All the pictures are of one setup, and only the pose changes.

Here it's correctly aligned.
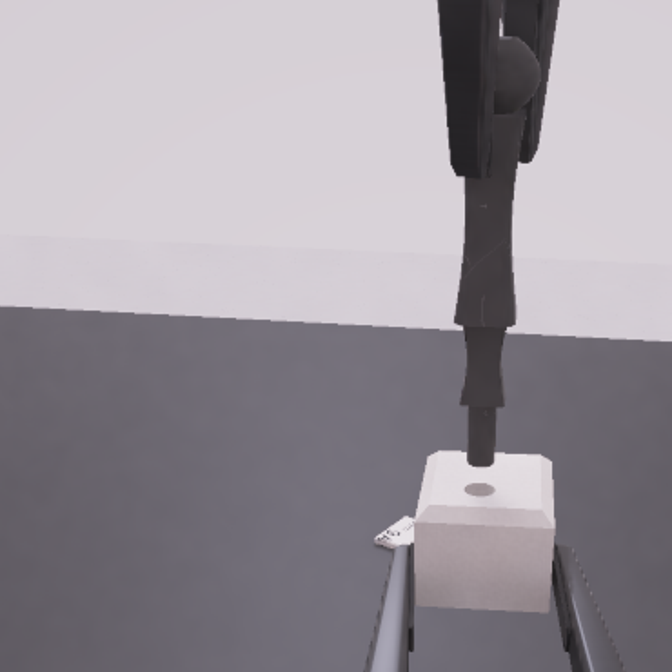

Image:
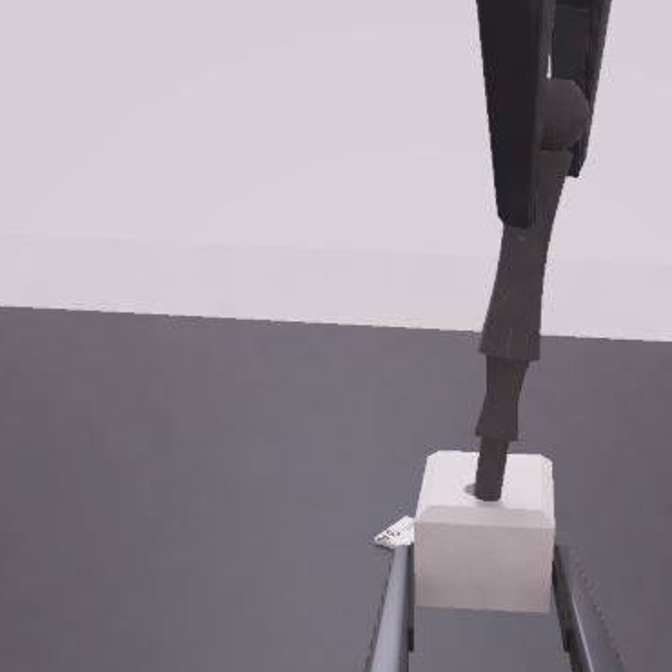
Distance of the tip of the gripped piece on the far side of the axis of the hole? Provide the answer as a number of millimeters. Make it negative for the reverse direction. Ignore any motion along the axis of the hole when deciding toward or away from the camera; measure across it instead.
-3
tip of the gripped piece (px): [486, 496]
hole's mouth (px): [479, 489]
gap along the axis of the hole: 0 mm

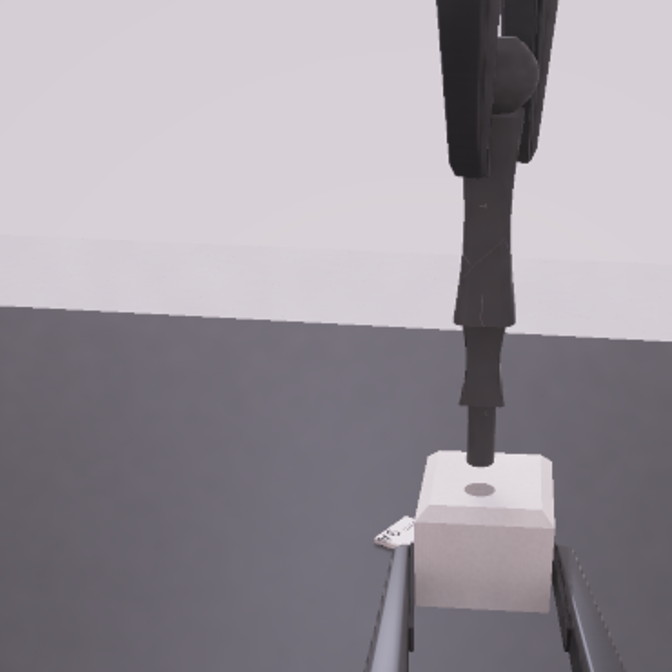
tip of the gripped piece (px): [480, 461]
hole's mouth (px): [479, 489]
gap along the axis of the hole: 5 mm

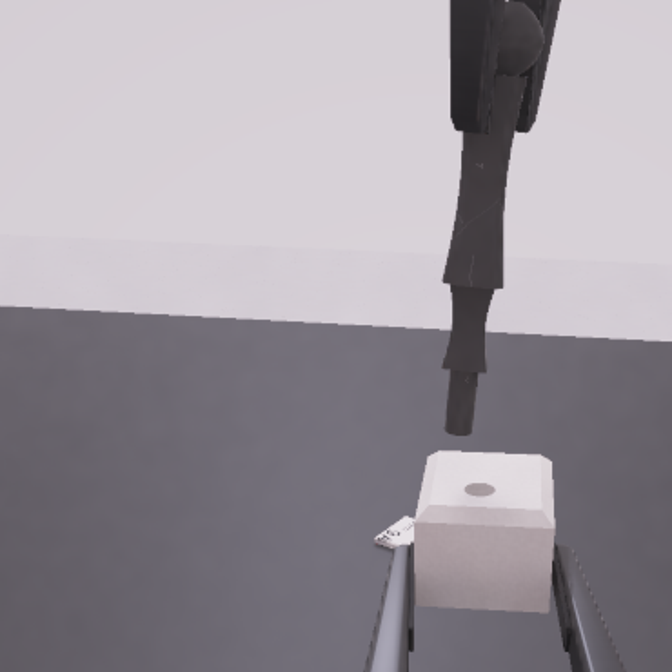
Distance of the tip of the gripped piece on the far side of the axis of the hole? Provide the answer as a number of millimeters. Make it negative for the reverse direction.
2
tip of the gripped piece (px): [458, 431]
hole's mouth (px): [479, 489]
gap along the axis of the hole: 10 mm

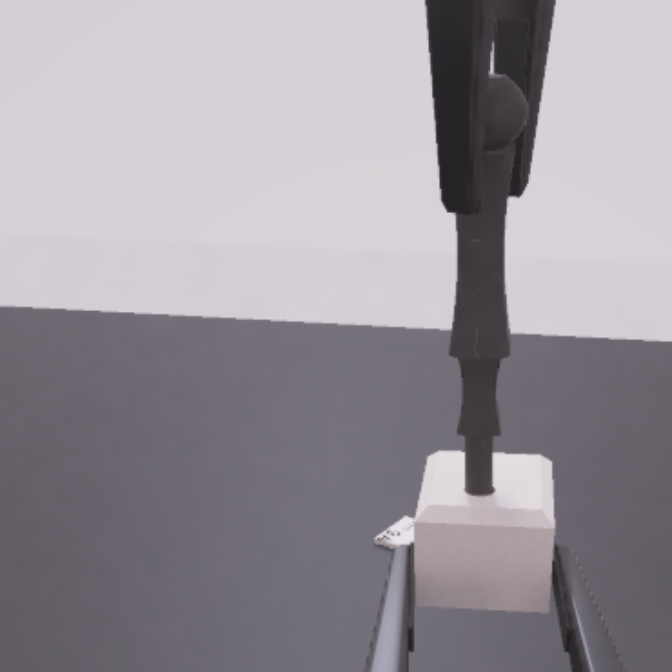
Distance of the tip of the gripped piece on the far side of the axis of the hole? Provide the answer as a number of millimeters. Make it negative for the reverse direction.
0
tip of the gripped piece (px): [479, 489]
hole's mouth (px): [479, 489]
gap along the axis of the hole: 0 mm

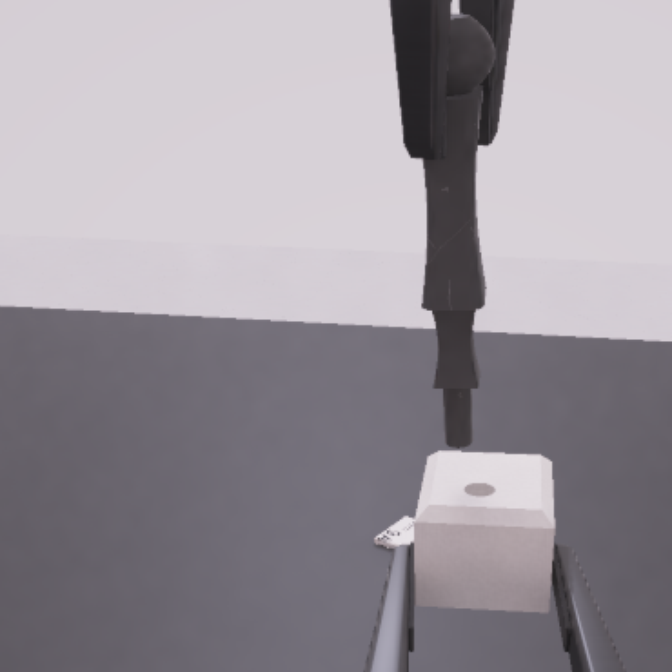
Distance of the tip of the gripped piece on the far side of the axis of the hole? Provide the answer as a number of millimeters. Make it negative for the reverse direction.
2
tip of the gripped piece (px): [458, 442]
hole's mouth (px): [479, 489]
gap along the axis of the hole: 8 mm

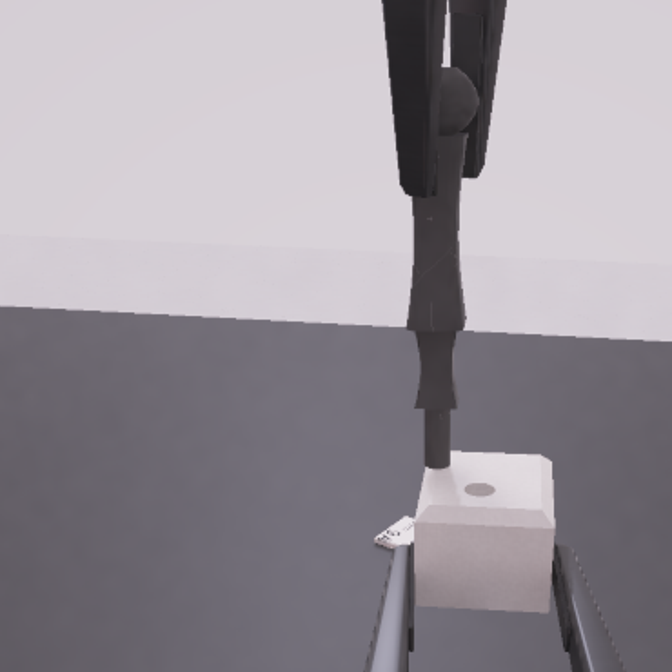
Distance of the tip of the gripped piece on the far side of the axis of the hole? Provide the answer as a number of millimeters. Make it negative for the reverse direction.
9
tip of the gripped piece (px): [437, 465]
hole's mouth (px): [479, 489]
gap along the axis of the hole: 0 mm

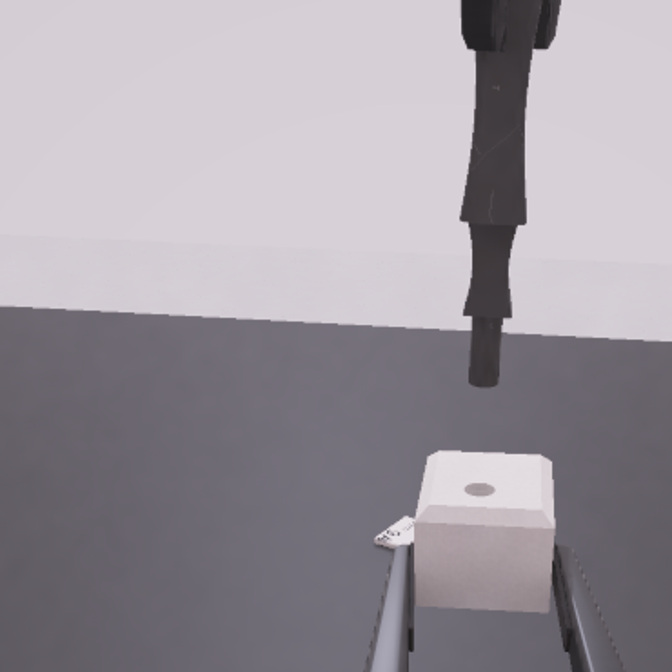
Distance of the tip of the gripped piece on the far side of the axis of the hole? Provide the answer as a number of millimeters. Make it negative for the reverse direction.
-6
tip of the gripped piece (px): [483, 383]
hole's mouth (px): [479, 489]
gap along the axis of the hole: 21 mm
